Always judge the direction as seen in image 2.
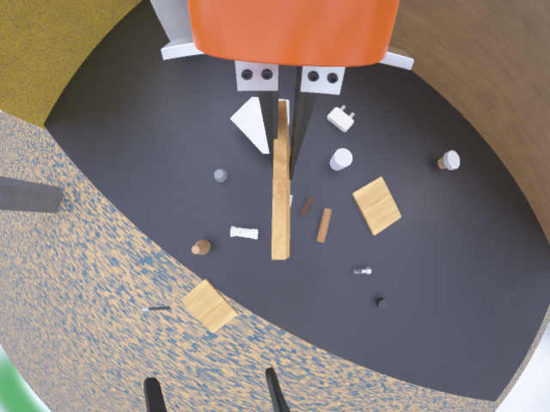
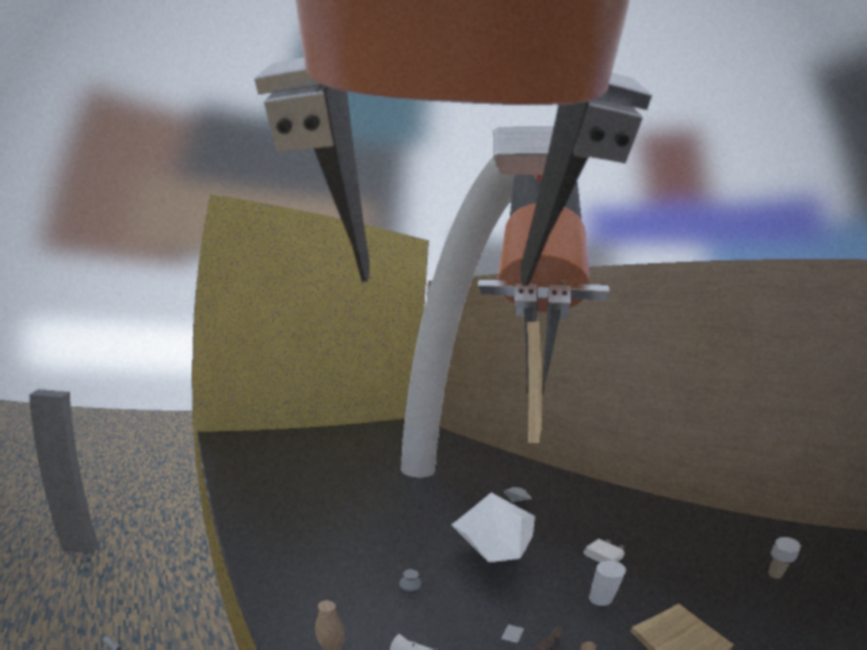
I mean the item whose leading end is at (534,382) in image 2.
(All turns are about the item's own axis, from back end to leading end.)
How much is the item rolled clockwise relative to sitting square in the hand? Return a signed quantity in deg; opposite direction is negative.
-6

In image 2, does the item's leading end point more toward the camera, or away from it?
toward
